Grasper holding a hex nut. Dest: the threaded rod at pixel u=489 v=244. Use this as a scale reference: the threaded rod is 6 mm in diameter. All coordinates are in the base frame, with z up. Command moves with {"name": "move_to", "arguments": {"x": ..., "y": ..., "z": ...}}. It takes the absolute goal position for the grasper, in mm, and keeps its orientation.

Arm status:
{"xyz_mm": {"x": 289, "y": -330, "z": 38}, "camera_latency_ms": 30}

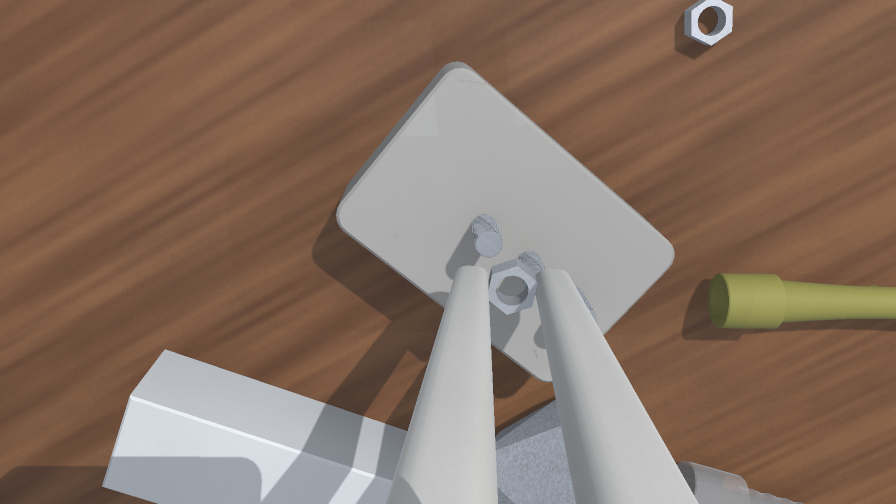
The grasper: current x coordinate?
289 mm
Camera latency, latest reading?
30 ms
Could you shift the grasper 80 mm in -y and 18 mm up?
{"name": "move_to", "arguments": {"x": 289, "y": -410, "z": 56}}
